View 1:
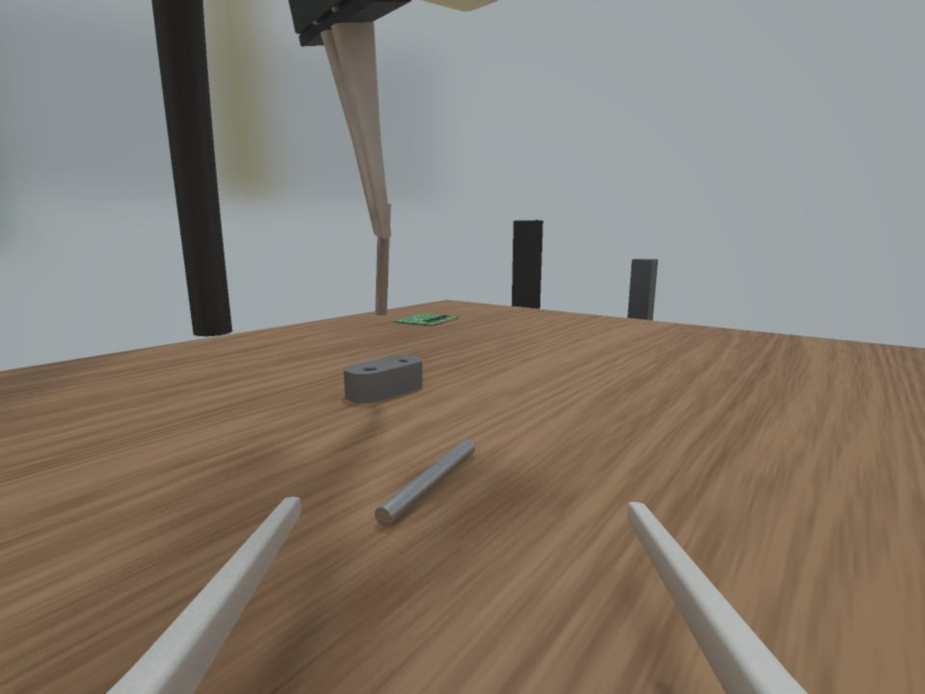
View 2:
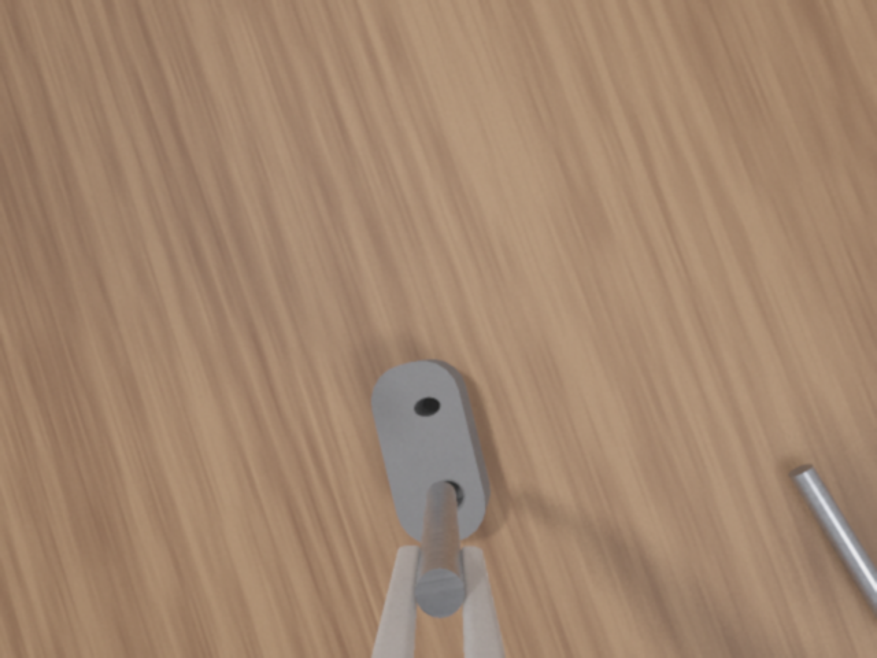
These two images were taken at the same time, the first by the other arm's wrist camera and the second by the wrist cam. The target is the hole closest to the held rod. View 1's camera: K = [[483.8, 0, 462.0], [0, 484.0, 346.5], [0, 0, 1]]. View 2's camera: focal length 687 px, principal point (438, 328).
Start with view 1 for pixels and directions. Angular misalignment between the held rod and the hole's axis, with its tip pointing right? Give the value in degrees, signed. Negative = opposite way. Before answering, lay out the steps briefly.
Tip at (381, 314)
30 mm back along its center line: (382, 269)
If it were straight, that would be at (379, 269)
The difference has a component of 3.1 px right
At about 1.55 px/mm, that's 3.1 / 1.55 = 2.0 mm
Its tail end leans asin(2.0 / 30) = 4° that way, so its tip points left
So: -4

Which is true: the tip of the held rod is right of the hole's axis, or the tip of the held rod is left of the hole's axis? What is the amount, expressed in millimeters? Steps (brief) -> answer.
Tip at (381, 314), hole at (369, 368)
Gap along the axis ≈ 37.6 mm
Pushed straight in, it lands at (383, 368)
Its miss has a component of 13.6 px right
Scale that way ≈ 1.48 px/mm
Offset = 13.6 / 1.48 = 9.2 mm
So: 9.2 mm right

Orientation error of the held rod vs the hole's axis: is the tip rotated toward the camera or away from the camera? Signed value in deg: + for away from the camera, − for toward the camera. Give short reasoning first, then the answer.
If it were straight, the held rod would be seen about 81° from end-on
It's seen about 73° from end-on
Its tail end leans 81 - 73 = 8° toward the camera, so its tip points away from the camera
So: 8
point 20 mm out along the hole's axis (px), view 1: (368, 340)
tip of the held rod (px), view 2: (441, 496)
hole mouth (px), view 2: (448, 496)
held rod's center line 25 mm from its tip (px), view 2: (440, 520)
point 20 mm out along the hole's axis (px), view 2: (439, 511)
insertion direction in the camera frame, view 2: [0.16, 0.01, 0.99]
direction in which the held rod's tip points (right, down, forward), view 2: [0.01, 0.02, 1.00]
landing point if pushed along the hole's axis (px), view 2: (459, 469)

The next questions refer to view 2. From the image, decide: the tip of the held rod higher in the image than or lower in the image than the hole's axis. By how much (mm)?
8.6 mm higher
